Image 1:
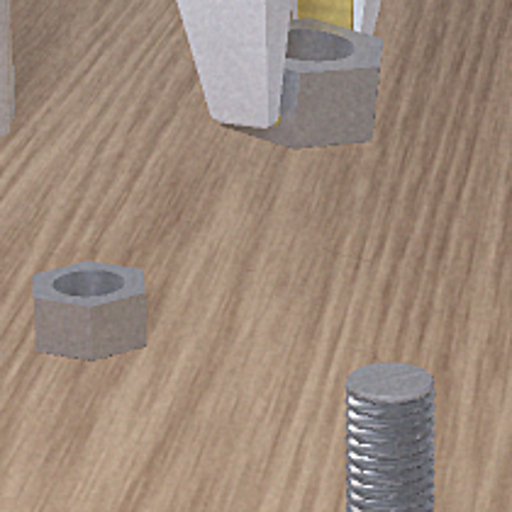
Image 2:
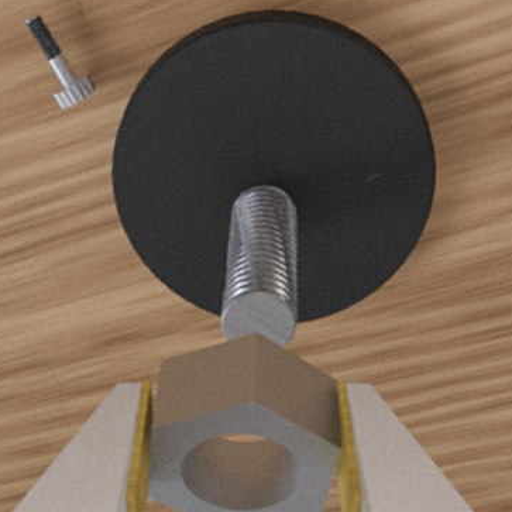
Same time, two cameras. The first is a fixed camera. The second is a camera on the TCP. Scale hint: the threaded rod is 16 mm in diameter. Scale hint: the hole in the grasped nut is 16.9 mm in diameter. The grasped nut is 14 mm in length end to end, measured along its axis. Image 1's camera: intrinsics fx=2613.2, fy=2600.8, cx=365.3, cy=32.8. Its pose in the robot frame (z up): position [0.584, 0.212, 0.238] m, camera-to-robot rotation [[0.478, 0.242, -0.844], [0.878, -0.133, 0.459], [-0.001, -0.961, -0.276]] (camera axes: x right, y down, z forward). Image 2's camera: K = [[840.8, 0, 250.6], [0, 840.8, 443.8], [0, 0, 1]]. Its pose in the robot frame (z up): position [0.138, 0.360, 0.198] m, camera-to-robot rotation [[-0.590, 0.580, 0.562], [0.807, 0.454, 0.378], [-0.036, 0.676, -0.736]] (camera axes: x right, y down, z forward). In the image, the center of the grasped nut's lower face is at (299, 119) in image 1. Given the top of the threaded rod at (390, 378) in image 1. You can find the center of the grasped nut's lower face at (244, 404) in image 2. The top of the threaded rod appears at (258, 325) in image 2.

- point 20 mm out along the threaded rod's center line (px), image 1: (390, 271)
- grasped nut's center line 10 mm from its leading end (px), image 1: (304, 64)
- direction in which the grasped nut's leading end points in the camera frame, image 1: [-0.09, 0.95, 0.31]
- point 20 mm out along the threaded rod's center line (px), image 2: (255, 386)
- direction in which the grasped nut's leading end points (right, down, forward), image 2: [0.03, -0.75, 0.66]
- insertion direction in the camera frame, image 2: [0.04, -0.68, 0.74]
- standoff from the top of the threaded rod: 45.2 mm
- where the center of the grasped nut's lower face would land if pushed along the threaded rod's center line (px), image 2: (254, 252)
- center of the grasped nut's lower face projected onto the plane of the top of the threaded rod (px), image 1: (301, 364)
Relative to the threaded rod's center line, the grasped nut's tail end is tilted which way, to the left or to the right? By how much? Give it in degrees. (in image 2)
1° right
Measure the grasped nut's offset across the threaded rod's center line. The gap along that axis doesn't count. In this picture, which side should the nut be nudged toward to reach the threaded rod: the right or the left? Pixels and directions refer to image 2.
It should be nudged toward the right.
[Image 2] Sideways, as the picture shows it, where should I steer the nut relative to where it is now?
Further right
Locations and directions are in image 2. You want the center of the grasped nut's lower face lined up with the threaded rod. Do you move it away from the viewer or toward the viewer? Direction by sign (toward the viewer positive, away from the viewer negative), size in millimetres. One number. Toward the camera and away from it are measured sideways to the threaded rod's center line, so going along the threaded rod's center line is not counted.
-16.7
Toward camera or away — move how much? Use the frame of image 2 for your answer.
16.7 mm away from the camera.
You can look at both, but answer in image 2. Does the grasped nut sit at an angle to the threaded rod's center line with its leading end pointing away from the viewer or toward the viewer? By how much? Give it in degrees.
6° toward
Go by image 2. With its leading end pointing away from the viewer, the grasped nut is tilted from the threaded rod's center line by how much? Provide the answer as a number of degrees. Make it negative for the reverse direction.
-6
